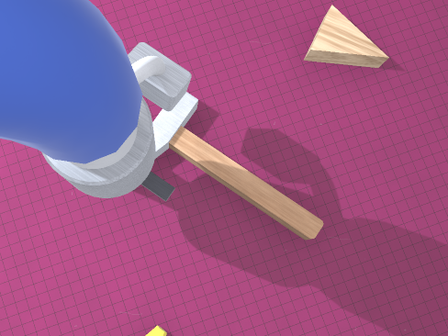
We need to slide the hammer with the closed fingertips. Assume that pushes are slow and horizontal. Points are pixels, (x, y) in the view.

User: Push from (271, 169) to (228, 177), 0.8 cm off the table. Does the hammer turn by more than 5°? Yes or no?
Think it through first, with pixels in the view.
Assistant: In the view, it goes mostly left.
The center of mass is at (175, 133).
The push's line passes below the center of mass.
Pushing left, below the center of mass, turns it clockwise.
Answer: Yes
